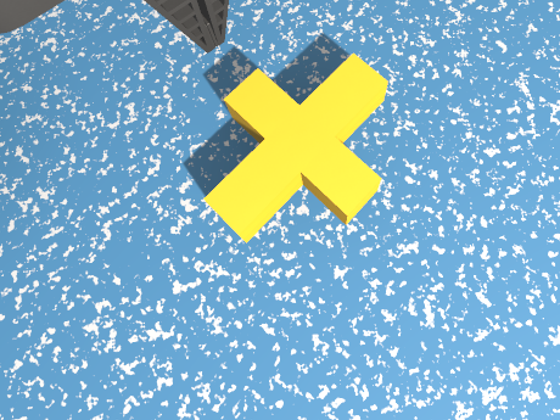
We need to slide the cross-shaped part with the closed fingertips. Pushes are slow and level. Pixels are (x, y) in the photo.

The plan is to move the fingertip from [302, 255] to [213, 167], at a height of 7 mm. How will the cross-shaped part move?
It slides, and turns clockwise by about 45° (seen from above).
